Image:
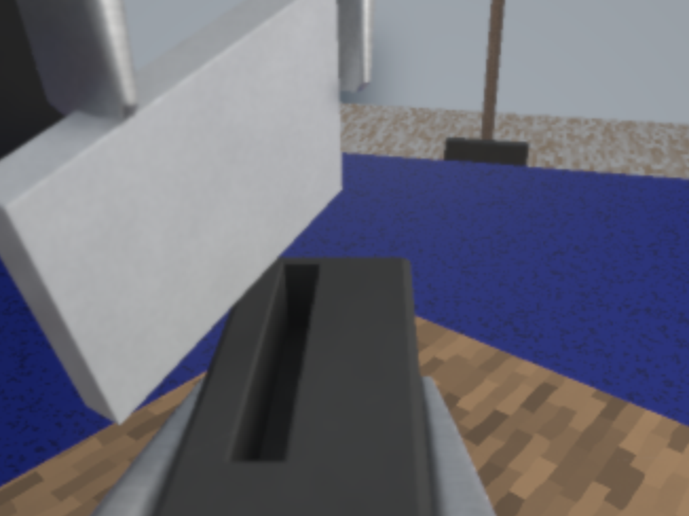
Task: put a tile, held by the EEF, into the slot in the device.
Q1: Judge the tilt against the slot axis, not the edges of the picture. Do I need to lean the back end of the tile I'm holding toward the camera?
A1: No.
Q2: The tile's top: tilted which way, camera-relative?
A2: Toward the camera.
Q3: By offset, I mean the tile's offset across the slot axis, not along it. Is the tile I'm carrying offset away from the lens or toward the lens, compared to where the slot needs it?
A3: It's offset away from the lens.
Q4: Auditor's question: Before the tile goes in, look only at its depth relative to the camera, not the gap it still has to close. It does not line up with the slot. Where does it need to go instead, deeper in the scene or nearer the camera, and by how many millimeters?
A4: Nearer the camera, 2 mm
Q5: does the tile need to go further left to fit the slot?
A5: no
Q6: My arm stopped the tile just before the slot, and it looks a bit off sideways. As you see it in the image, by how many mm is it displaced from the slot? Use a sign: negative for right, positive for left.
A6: +7 mm
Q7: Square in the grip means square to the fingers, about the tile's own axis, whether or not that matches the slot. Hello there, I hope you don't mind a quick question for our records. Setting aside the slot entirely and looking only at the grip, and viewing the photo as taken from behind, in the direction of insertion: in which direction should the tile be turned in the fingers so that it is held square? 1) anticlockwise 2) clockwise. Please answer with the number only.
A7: 2
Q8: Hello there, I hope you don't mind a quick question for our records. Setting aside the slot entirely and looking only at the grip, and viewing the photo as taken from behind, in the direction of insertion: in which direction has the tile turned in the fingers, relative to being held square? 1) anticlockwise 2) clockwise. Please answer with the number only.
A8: 1
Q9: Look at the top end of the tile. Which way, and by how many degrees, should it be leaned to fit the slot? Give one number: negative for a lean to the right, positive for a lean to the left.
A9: -3°
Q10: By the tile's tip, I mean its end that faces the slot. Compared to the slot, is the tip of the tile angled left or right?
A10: Right.
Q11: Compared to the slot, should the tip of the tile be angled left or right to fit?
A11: Left.
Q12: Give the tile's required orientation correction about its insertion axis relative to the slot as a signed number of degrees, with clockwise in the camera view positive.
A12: -29°
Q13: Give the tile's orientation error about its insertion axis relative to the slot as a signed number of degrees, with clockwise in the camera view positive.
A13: 29°
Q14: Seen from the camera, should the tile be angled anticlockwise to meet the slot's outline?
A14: Yes
